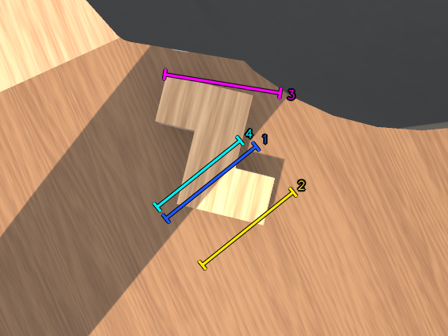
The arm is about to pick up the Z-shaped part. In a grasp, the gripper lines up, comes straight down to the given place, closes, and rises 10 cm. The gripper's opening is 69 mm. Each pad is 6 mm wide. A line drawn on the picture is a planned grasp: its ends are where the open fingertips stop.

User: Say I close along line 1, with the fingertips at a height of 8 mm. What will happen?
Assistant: It's held firmly, and lifts cleanly.
